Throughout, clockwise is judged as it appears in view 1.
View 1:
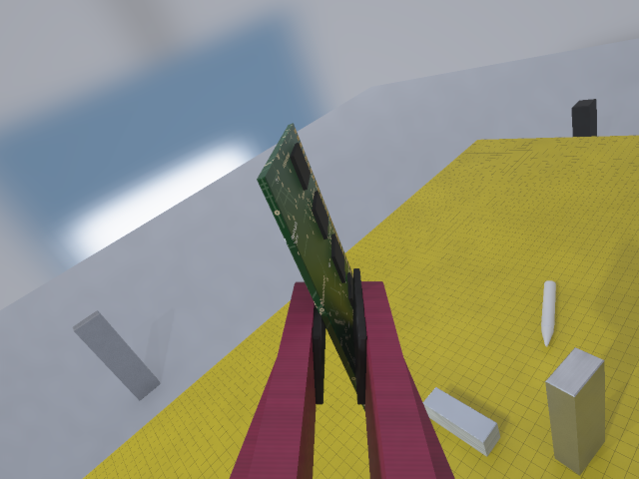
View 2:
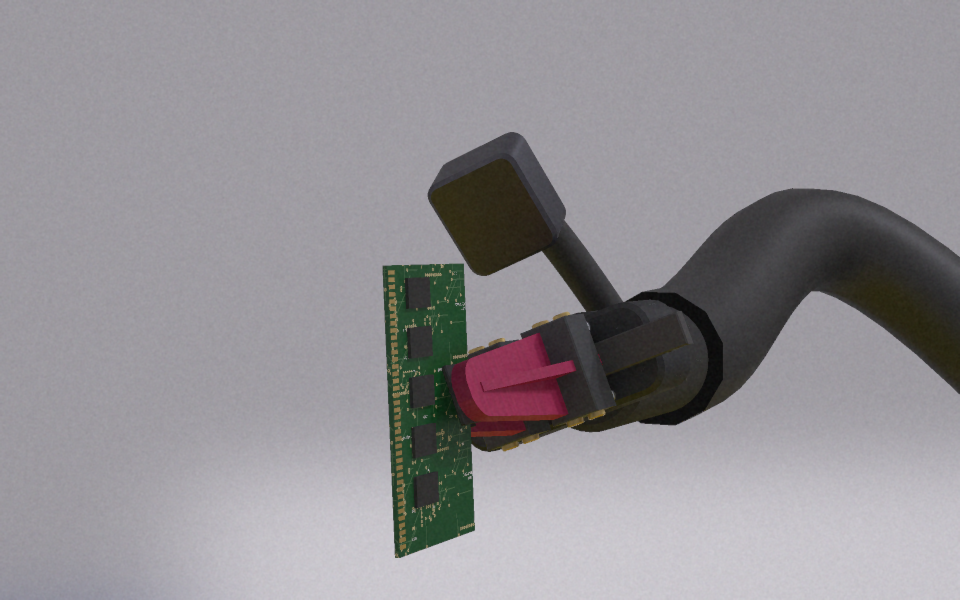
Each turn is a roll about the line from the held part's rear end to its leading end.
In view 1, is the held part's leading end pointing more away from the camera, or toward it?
away

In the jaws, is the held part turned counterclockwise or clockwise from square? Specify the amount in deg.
19° counterclockwise

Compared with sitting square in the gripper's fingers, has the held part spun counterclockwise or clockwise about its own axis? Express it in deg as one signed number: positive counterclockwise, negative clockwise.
19
